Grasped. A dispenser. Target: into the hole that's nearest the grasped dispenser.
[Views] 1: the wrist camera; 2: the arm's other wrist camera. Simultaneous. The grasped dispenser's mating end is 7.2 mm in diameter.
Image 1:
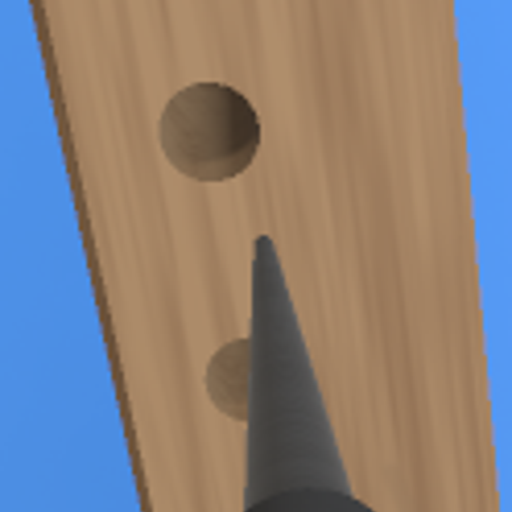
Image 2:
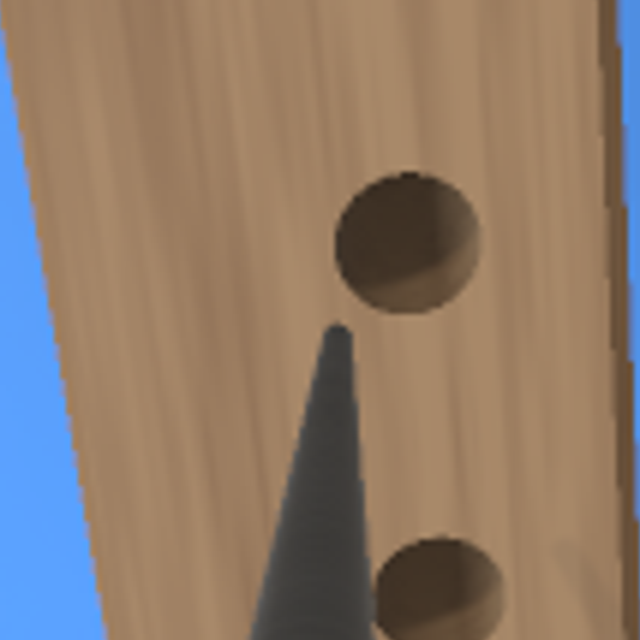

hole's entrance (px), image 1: (209, 133)
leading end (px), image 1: (263, 245)
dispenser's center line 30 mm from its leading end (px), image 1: (291, 452)
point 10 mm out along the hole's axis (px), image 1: (209, 188)
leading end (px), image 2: (337, 337)
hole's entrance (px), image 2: (408, 245)
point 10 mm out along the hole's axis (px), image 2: (412, 329)
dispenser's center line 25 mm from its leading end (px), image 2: (315, 606)
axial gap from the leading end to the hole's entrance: 15.3 mm
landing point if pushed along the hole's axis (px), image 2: (336, 207)
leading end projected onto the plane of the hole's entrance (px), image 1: (260, 157)
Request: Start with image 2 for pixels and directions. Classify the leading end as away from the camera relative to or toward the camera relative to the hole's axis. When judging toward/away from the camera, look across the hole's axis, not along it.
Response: toward
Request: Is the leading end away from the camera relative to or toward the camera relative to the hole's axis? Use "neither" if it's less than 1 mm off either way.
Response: toward
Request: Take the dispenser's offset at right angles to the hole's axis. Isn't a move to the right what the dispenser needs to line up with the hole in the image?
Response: Yes
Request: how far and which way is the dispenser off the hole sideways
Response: 3.7 mm left
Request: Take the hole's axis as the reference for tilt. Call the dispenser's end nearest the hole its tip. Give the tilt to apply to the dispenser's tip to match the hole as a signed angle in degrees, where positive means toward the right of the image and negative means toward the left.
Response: -2.4°
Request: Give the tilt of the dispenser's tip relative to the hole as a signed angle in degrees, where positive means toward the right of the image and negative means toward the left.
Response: +2.4°
